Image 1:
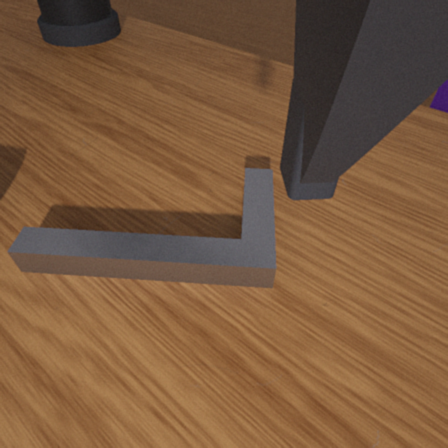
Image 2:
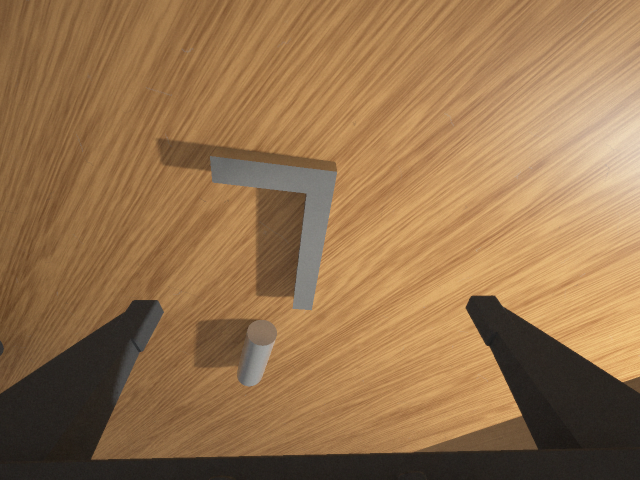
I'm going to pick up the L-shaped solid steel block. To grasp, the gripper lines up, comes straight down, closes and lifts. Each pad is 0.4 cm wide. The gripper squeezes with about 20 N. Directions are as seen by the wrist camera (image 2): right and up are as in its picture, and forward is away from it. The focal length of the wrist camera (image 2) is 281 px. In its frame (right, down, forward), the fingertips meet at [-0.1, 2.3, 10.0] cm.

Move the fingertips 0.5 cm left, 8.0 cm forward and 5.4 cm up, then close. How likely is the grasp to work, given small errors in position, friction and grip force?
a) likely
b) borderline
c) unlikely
a

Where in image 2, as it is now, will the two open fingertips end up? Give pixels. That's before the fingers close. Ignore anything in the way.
[224, 191] and [393, 190]

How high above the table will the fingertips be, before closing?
0.6 cm
